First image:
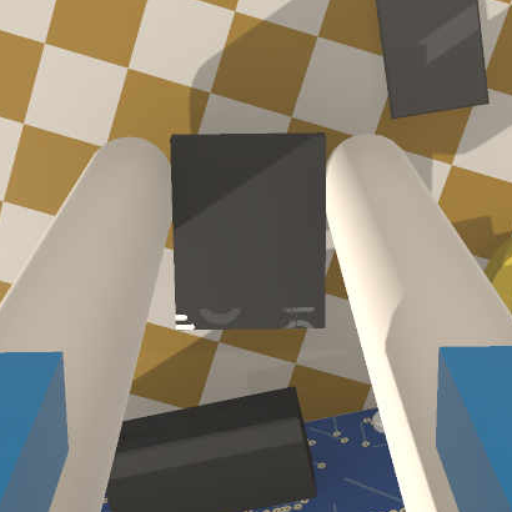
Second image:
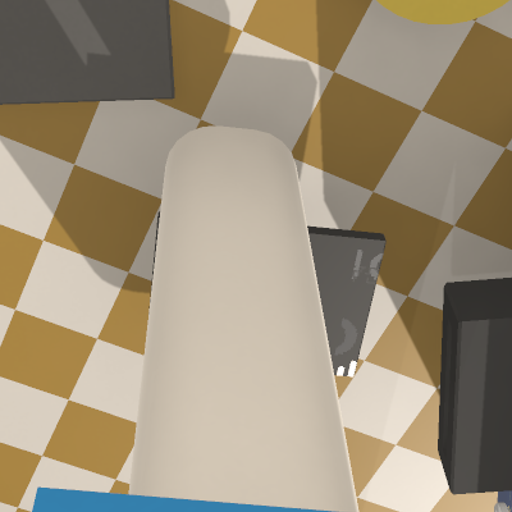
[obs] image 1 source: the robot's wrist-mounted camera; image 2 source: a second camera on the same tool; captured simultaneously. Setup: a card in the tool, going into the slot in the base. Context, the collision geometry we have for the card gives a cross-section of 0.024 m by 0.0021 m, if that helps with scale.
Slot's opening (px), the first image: [198, 420]
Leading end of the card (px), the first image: [250, 326]
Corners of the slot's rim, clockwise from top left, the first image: [123, 431], [274, 400], [274, 409], [121, 440]
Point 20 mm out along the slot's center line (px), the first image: [168, 304]
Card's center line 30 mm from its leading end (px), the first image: [248, 147]
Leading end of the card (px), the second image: [368, 308]
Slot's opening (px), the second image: [447, 391]
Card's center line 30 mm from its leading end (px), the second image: [165, 288]
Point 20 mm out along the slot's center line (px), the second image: [309, 401]
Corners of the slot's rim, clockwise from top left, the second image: [448, 317], [452, 328], [446, 460], [442, 448]
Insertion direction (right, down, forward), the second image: [1.00, -0.08, -0.05]
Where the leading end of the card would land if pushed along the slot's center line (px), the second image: [438, 302]
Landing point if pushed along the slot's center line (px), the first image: [264, 382]

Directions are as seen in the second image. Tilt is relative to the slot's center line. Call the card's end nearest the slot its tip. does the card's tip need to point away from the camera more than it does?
no

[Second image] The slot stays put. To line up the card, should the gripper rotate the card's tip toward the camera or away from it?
Rotate the tip 7.3° toward the camera.

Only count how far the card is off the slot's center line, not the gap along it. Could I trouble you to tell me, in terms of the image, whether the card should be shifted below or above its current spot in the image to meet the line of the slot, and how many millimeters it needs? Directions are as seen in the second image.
Below, 13 mm

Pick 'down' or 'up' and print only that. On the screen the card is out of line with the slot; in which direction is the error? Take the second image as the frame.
up

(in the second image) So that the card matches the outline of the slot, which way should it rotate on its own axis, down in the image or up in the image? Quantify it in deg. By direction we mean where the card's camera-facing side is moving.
Down, 0.1°

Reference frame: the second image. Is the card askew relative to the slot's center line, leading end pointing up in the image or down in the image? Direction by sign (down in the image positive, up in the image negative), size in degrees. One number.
9.4

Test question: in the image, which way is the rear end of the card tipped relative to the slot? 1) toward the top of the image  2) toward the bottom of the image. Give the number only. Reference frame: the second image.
1

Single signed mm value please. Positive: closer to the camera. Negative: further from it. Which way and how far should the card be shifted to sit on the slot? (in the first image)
6

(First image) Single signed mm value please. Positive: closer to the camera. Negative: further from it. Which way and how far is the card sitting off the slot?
-6

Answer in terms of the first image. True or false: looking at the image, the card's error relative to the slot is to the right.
True
